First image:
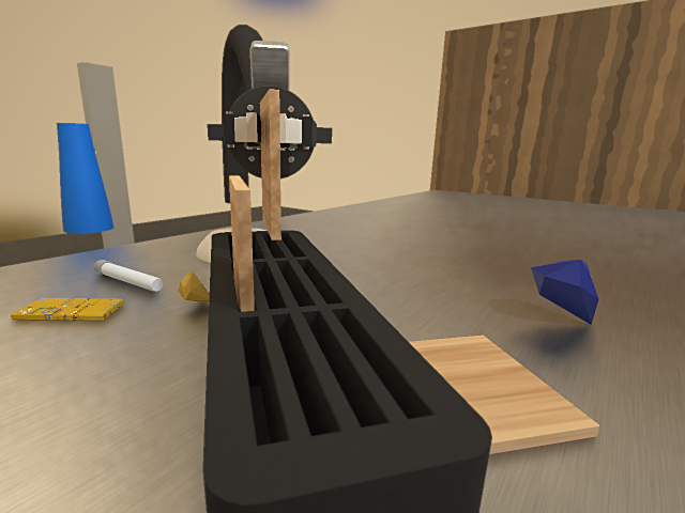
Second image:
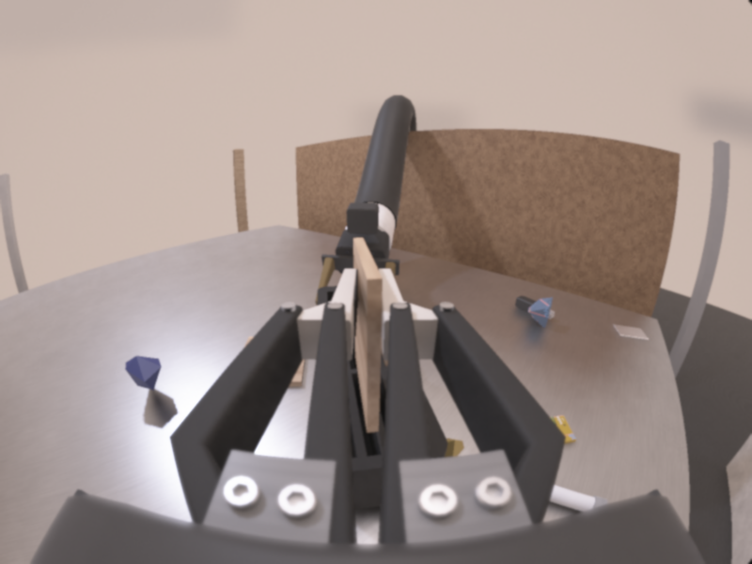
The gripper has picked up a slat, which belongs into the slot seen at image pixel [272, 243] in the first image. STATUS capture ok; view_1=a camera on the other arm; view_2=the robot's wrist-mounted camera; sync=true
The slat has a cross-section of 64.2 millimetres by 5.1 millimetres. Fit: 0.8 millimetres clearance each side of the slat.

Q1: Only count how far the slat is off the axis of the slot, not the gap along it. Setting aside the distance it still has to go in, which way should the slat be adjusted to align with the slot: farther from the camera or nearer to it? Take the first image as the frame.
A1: Farther
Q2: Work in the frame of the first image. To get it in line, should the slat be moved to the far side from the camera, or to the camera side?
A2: To the far side from the camera, 5.1 mm.
